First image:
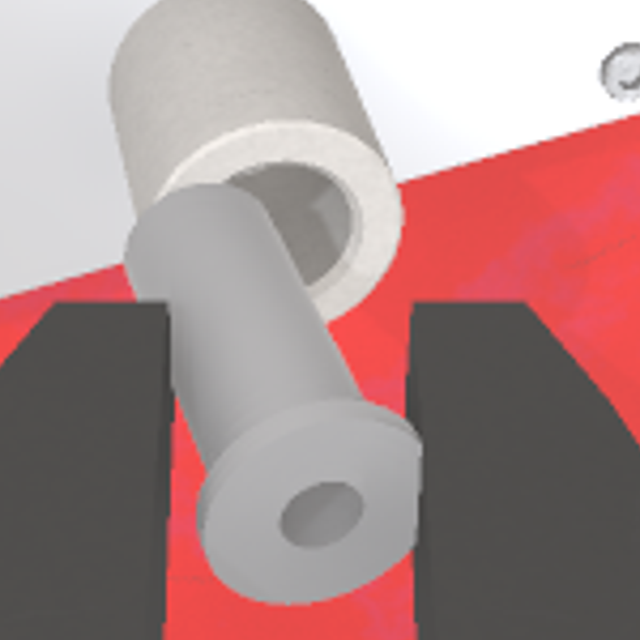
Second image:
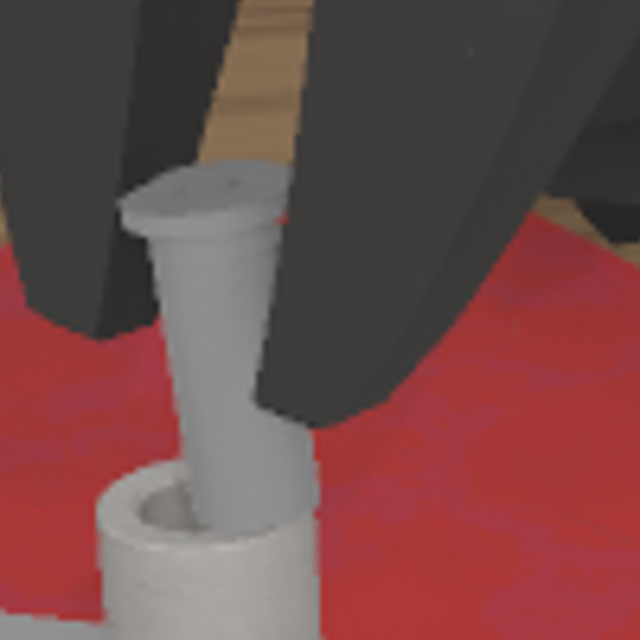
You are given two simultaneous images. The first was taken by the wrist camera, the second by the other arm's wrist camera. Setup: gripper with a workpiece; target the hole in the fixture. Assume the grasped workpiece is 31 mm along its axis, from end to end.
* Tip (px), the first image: x=199, y=248
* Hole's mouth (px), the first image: x=275, y=237
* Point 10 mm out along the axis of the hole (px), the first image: x=300, y=315
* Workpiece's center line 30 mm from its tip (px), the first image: x=317, y=506
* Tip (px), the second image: x=257, y=506
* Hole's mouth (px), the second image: x=204, y=499
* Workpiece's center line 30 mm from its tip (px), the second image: x=208, y=197
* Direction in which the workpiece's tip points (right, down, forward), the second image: [0.11, 0.93, 0.36]
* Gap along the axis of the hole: 1 mm
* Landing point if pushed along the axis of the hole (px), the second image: x=257, y=513
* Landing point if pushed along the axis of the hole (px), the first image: x=197, y=243
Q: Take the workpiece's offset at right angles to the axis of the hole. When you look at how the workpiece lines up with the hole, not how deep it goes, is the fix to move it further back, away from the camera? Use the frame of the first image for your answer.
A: Yes
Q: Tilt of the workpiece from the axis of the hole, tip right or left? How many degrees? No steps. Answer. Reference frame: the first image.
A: Left, 6 deg
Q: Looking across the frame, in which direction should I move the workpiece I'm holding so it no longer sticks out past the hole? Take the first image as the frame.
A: To the right.
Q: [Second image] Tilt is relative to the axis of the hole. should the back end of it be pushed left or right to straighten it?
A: right
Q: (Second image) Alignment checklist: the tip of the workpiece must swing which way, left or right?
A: left
